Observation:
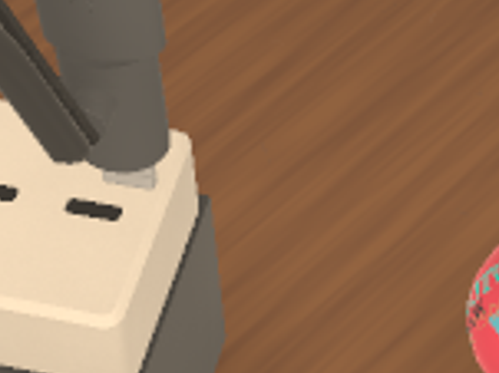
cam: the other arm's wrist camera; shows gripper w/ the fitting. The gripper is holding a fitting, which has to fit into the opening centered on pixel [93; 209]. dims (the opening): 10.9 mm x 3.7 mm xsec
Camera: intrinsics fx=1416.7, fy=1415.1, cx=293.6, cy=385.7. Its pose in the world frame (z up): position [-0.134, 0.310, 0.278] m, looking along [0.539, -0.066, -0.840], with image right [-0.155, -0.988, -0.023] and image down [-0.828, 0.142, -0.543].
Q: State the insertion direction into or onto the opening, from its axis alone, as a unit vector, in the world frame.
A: [0.00, 0.00, -1.00]
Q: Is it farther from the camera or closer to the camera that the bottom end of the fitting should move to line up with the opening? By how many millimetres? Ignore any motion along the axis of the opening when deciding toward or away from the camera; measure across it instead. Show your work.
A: Leading end at [130, 181], opening at [93, 209]
Gap along the axis ≈ 10.8 mm
Pushed straight in, it lands at [137, 219]
Its miss has a component of 17.8 px closer to the camera
Scale that way ≈ 4.11 px/mm
Offset = 17.8 / 4.11 = 4.3 mm
=> Farther, 4.3 mm
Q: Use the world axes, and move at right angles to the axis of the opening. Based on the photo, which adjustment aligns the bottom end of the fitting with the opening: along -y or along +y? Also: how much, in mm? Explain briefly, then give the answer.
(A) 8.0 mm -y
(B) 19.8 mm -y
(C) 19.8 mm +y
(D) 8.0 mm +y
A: Move right ≈ -7.7 mm, along [0.06, -1.00, 0.00]
Move farther from the camera ≈ 4.3 mm, along [1.00, 0.06, 0.00]
y: -7.7 × -1.0 + 4.3 × 0.06 = 8.0 mm
=> D
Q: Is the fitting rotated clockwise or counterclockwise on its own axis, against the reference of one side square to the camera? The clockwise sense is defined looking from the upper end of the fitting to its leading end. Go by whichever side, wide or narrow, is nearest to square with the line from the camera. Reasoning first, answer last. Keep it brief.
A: Across its leading end, its midline runs from [105, 176] to [155, 185]
Square to the camera, that would run from [104, 185] to [156, 176]
So it's rolled about 26° clockwise
=> Clockwise
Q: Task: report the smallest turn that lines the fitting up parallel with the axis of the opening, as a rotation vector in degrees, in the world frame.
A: [0, 0, 0]
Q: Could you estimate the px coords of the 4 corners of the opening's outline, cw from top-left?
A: [69, 197], [124, 207], [118, 222], [62, 212]
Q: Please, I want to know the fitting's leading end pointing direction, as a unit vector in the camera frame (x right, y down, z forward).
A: [0.03, 0.55, 0.84]
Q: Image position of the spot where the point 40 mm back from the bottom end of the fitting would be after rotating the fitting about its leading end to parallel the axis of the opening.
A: [100, 10]
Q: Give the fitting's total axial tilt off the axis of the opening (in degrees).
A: 0°
